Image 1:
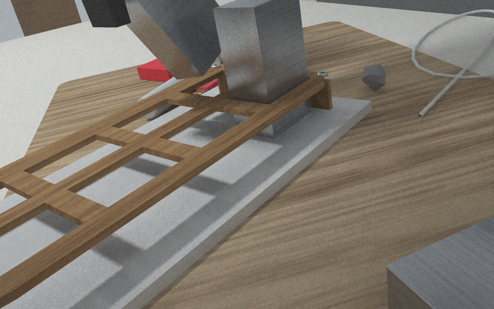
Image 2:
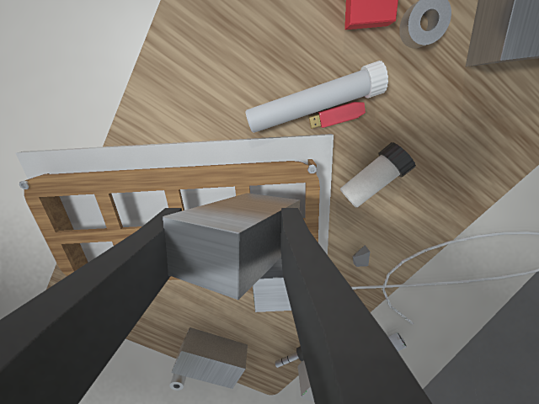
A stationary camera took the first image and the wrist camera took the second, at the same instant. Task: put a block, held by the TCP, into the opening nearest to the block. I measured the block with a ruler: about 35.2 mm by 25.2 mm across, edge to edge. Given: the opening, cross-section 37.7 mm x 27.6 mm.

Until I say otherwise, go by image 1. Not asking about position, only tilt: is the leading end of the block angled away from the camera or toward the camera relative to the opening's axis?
away
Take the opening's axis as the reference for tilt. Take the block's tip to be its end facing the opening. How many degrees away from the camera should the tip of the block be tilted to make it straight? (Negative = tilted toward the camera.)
-9°
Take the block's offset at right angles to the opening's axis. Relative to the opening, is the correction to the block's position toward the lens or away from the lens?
Away from the lens
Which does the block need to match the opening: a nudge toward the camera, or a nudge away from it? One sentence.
It needs a nudge away from the camera.
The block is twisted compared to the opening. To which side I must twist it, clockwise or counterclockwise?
Counterclockwise
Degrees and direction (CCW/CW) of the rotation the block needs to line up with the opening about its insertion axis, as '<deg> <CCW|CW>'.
3 CCW
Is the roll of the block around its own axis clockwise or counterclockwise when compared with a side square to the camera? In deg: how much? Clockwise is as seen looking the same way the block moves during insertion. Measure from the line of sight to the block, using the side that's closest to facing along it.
counterclockwise, 31 deg
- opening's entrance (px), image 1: (218, 82)
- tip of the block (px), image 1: (207, 55)
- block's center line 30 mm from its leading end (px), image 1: (171, 12)
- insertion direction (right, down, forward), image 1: [0.17, 0.88, 0.45]
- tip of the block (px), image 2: (271, 216)
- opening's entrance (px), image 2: (278, 203)
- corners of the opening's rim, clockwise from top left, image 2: (249, 185), (306, 182), (305, 219), (252, 222)
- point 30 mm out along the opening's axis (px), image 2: (280, 224)
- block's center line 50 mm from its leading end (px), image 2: (222, 242)
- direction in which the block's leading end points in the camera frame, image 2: [0.43, -0.18, 0.89]
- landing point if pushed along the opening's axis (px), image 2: (271, 204)
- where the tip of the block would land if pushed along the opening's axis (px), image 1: (213, 85)
